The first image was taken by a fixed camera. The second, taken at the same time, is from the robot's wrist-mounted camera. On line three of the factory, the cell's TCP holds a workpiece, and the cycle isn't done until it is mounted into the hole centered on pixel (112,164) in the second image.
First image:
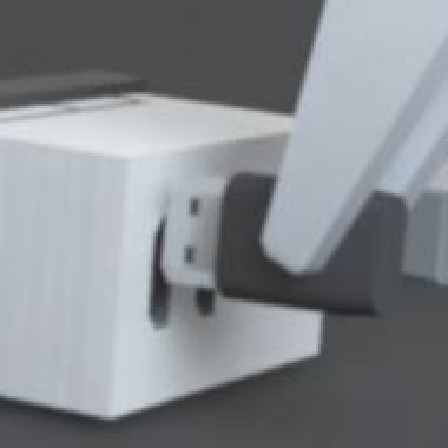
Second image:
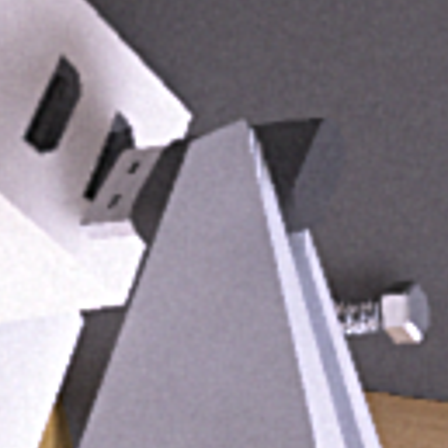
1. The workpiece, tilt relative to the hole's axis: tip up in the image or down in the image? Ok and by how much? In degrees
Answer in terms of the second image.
up, 5°
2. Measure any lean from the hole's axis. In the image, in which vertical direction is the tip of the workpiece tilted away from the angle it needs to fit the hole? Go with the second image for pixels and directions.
Up
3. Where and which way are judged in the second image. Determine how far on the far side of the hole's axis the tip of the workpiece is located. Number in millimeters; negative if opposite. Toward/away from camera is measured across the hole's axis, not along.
-4.4
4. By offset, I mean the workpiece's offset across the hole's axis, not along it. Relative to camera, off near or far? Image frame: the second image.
Near
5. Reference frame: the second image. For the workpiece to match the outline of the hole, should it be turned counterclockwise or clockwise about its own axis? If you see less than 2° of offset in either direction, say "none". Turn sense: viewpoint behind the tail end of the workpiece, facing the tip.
counterclockwise
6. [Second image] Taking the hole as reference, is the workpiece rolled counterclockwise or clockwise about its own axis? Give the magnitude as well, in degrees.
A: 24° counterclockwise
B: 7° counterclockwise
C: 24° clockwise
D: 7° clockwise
D
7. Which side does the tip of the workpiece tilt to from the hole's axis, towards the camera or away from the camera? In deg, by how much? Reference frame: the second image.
towards, 1°
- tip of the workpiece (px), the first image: [174, 227]
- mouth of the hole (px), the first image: [161, 272]
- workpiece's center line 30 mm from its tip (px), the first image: [373, 253]
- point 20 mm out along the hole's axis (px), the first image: [296, 297]
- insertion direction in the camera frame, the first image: [-0.88, -0.15, 0.44]
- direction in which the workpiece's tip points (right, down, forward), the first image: [-0.85, -0.11, 0.52]
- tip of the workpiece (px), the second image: [109, 199]
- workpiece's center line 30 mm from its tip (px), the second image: [303, 174]
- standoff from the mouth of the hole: 1.6 mm
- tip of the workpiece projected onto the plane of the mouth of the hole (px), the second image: [100, 201]
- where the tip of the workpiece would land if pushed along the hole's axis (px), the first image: [163, 225]
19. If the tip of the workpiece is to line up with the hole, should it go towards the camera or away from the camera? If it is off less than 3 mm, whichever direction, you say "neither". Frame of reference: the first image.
neither
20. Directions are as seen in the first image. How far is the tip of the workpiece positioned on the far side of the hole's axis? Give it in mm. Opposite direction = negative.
-1.6
